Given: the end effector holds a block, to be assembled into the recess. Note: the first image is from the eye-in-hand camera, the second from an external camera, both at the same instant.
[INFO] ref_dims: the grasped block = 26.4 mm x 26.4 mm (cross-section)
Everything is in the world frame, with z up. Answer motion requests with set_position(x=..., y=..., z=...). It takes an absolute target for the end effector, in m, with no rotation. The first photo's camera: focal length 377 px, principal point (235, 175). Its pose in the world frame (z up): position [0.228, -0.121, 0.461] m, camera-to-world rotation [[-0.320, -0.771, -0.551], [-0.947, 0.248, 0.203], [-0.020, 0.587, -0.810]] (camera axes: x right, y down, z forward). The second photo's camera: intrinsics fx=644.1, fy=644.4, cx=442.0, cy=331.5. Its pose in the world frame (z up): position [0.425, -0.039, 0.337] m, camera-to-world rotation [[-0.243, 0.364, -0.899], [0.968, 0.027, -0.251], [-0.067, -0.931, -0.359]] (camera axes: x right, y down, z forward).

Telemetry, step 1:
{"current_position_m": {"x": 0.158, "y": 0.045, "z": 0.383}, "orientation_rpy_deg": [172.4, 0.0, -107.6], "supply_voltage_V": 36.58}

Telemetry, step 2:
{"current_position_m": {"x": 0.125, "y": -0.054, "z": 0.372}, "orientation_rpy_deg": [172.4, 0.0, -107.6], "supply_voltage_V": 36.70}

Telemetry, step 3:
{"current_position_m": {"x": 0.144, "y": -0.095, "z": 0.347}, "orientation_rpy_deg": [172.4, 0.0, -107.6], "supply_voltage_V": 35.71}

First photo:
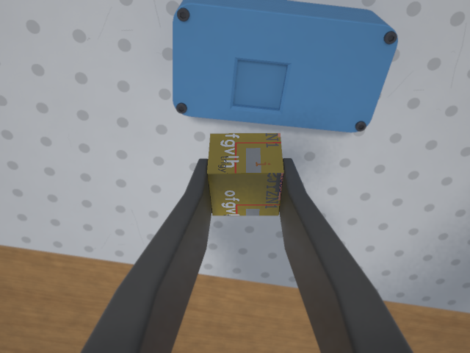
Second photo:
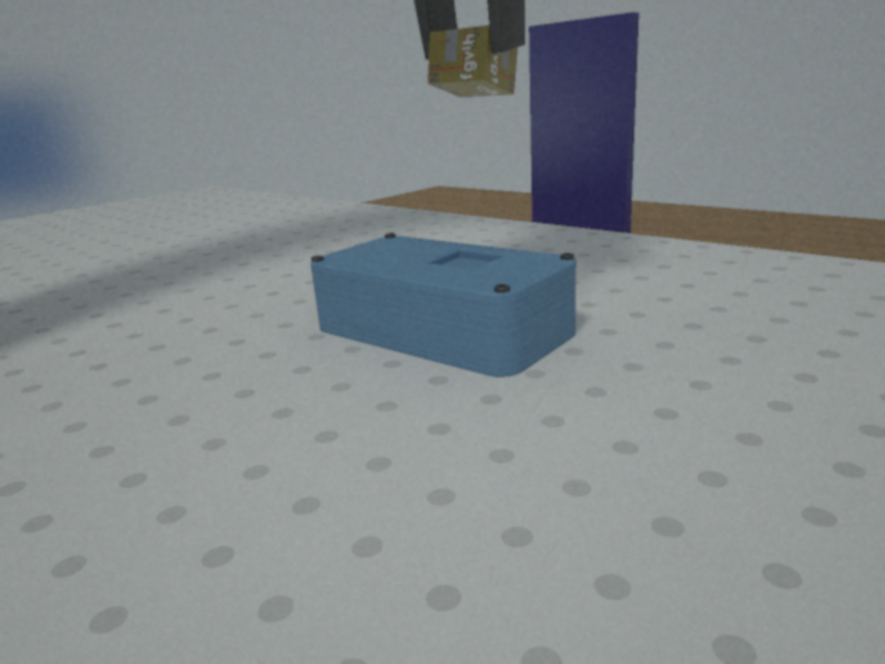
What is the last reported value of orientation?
[172.4, 0.0, -107.6]
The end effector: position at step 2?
{"x": 0.125, "y": -0.054, "z": 0.372}
